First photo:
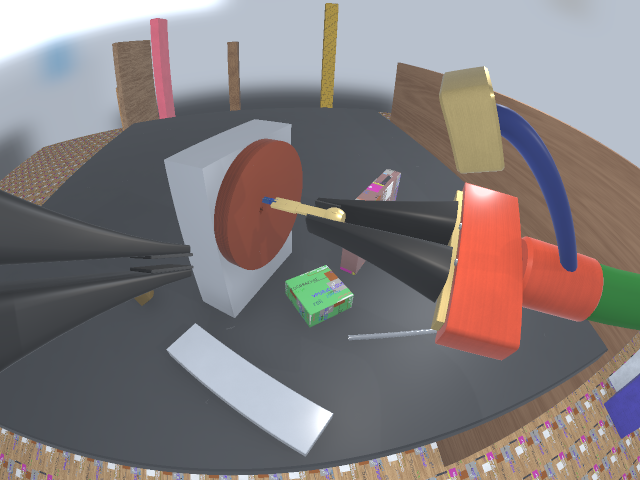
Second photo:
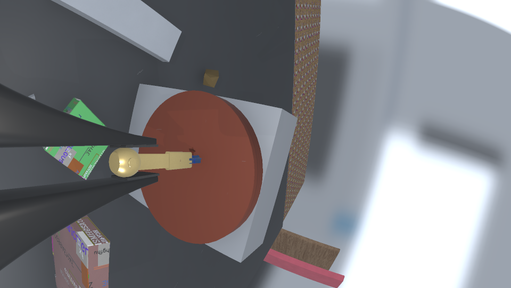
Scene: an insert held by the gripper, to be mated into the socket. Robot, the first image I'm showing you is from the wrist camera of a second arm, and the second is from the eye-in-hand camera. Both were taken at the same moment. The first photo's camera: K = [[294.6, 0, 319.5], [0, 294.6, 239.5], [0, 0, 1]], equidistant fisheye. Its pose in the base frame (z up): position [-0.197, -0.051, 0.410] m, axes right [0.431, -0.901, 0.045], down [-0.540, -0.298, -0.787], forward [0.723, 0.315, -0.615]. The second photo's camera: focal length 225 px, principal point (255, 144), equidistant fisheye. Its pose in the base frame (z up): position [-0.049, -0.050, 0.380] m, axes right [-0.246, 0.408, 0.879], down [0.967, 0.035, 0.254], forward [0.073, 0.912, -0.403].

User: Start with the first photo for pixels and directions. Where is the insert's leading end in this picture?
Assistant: (263, 199)
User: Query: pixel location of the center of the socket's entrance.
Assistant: (261, 210)
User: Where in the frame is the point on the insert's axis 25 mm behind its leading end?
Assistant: (287, 205)
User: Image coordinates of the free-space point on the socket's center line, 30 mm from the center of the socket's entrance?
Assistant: (290, 219)
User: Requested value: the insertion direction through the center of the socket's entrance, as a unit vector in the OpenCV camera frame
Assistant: [-0.90, -0.30, 0.32]
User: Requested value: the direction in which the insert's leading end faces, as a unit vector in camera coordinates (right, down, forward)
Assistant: [-0.90, -0.26, 0.36]
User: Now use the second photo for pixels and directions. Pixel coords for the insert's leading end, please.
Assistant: (198, 159)
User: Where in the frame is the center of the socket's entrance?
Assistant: (191, 151)
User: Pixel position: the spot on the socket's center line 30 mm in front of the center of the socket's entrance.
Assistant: (163, 150)
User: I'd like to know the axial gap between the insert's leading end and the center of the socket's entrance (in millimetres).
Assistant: 0.7
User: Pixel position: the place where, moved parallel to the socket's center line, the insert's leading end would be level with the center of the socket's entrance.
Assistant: (199, 159)
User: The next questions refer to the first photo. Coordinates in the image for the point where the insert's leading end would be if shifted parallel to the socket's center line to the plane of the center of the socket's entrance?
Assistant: (263, 199)
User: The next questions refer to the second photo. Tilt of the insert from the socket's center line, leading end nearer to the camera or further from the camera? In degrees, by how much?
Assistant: 4° further
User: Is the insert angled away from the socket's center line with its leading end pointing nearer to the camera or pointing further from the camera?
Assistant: further
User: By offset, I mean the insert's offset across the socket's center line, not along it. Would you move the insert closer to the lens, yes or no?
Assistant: No
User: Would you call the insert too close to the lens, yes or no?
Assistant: Yes
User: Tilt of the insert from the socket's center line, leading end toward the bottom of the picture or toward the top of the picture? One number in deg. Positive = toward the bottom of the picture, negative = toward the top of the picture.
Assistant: 0
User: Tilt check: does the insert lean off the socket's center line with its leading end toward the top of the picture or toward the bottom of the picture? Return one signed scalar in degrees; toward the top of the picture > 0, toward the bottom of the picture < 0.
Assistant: 0
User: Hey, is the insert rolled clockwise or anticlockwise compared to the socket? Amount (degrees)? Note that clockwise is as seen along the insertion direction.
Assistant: Unclear from this view: probably between 5° clockwise and 35° anticlockwise. A closer look or another angle would help.
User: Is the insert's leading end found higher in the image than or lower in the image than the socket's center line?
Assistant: lower
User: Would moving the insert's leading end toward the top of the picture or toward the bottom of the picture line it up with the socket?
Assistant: up
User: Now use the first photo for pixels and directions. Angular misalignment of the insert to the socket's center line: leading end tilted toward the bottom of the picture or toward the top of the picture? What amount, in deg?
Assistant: 2° down
